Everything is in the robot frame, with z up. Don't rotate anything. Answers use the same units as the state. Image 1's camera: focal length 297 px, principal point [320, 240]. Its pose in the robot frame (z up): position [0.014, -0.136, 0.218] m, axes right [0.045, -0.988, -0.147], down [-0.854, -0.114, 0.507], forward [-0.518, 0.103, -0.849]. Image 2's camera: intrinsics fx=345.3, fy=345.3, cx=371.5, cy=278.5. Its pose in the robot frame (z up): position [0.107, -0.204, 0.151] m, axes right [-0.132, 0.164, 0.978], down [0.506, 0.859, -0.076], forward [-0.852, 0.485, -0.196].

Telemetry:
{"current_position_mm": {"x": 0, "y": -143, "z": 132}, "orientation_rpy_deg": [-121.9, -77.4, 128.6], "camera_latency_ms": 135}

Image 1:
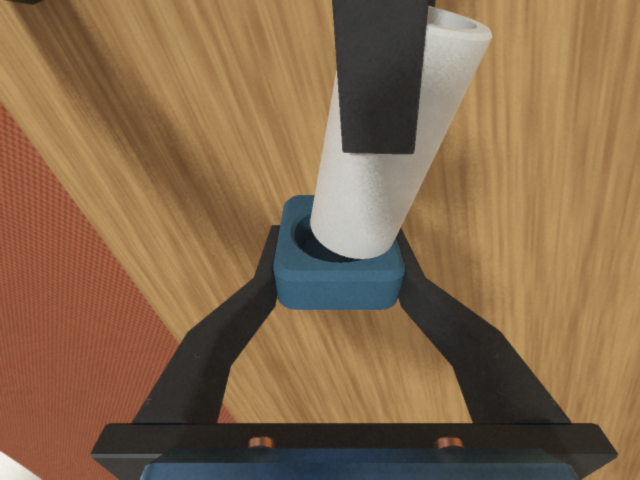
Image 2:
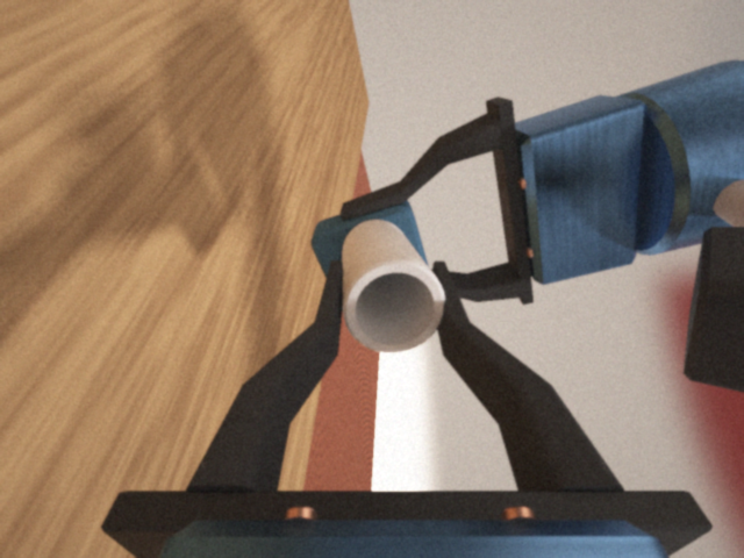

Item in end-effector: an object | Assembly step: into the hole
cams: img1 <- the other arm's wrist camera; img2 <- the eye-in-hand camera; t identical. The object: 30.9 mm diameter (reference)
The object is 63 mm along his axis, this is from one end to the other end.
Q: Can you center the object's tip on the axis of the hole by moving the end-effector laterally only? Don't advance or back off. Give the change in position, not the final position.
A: {"x": 0, "y": 5, "z": -1}
